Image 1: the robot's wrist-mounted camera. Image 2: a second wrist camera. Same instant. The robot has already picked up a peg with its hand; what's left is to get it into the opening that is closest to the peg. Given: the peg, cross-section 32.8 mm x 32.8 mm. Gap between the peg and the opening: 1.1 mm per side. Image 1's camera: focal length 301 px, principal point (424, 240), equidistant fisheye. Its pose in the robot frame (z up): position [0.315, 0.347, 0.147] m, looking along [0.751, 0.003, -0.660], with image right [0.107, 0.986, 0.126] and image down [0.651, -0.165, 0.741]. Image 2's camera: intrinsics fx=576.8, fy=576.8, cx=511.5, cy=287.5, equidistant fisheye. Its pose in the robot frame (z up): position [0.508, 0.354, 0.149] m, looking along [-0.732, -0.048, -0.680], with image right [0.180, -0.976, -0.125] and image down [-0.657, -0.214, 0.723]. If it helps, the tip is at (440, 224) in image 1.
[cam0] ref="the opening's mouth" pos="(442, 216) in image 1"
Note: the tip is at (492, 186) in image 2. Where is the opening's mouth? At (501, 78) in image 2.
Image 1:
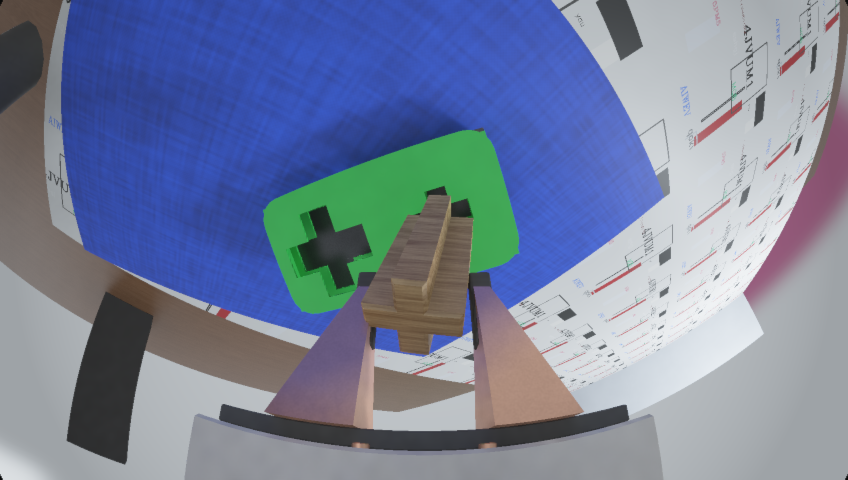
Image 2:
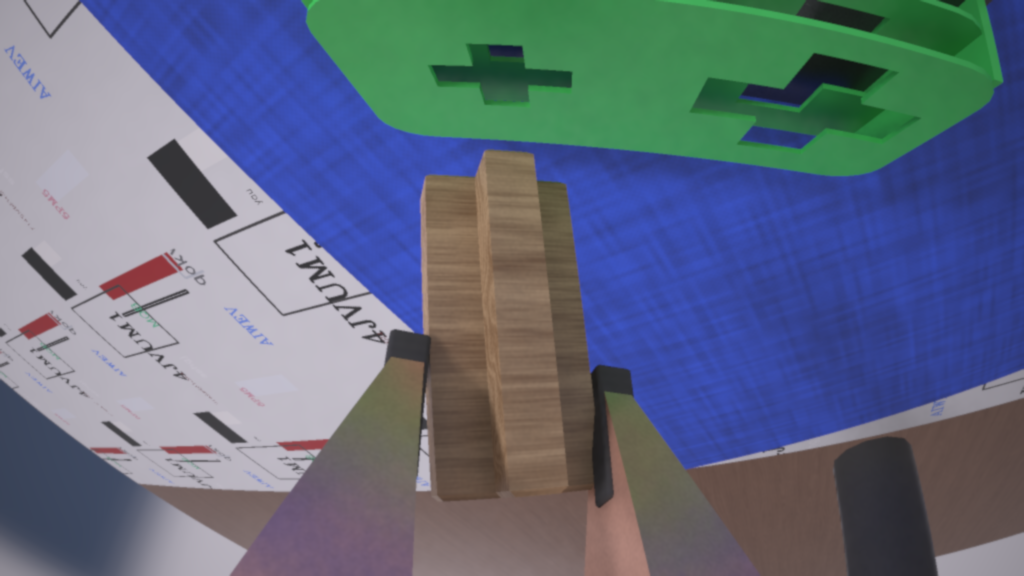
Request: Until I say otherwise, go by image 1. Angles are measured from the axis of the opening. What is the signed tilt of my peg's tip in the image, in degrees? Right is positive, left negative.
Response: 6°

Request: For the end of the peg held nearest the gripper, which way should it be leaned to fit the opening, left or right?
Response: right
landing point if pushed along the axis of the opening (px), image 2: (504, 78)
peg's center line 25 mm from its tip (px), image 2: (500, 286)
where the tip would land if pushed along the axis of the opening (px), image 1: (441, 217)

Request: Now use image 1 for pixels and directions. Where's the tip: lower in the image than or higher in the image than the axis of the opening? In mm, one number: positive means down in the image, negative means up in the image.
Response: 0

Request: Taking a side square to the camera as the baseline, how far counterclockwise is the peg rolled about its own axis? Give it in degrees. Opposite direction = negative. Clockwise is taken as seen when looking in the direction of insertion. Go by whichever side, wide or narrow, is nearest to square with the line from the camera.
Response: 15
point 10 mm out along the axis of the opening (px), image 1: (442, 219)

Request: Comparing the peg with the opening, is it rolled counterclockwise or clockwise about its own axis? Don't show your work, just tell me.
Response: clockwise
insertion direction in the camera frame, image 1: [0.08, -0.21, 0.97]
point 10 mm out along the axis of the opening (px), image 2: (497, 114)

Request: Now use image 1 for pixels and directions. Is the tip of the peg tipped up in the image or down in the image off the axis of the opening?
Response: up
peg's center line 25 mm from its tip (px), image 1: (432, 250)
